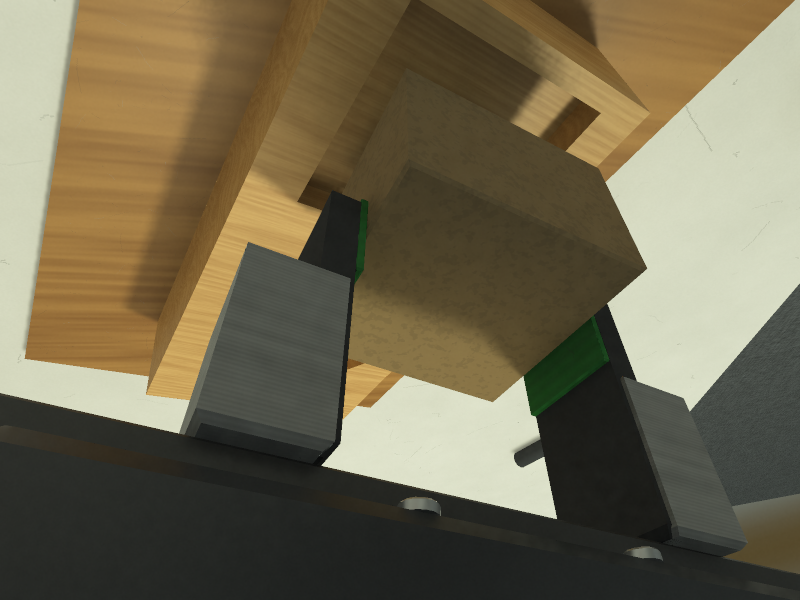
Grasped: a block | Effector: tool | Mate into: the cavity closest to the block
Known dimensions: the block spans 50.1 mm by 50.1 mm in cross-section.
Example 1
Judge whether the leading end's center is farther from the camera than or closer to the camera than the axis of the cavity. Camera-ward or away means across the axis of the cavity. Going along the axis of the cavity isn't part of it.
Farther
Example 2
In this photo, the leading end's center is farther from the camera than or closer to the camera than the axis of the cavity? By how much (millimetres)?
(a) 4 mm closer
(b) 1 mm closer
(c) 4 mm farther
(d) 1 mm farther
c
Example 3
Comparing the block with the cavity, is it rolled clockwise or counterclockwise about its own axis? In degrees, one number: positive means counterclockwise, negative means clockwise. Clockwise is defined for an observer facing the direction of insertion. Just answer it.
4
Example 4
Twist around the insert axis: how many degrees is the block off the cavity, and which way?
4°, counterclockwise
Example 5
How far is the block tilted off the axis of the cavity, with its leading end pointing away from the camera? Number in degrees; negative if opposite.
8
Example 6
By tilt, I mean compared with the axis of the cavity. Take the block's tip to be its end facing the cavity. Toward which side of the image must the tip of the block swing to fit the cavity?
Left
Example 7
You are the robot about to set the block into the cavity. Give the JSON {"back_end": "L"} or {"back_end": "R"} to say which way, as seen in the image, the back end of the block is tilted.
{"back_end": "L"}
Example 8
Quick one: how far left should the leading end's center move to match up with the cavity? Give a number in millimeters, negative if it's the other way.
-3
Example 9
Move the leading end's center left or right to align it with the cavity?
Right
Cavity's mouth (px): (445, 158)
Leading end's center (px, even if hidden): (449, 205)
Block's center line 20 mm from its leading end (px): (455, 259)
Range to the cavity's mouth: 13.8 cm
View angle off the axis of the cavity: 39°
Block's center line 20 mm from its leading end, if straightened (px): (468, 264)
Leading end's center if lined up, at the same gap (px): (456, 190)
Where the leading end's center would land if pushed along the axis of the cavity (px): (439, 174)
